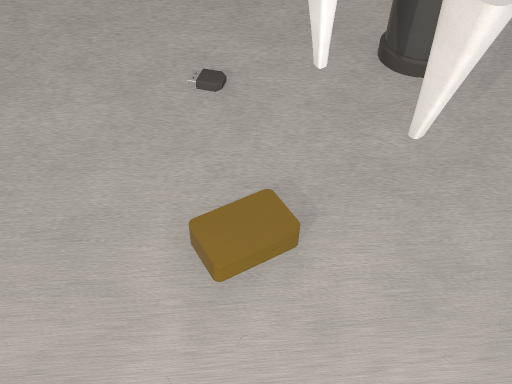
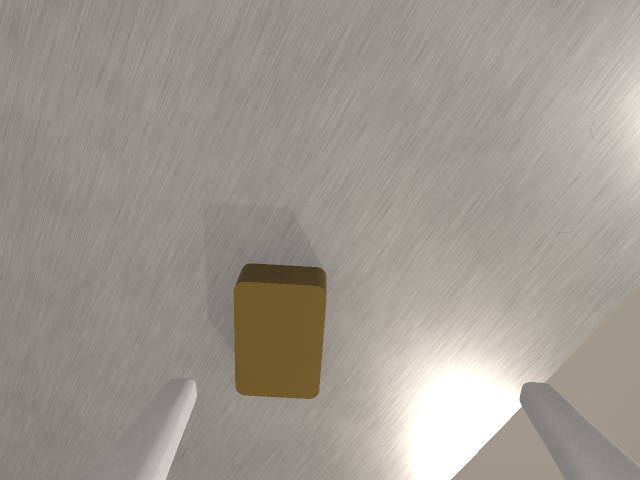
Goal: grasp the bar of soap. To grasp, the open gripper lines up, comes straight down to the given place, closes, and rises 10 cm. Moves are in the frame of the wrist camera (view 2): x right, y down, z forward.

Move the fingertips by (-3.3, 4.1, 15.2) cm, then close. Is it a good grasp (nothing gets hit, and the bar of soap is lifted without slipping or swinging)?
Yes.
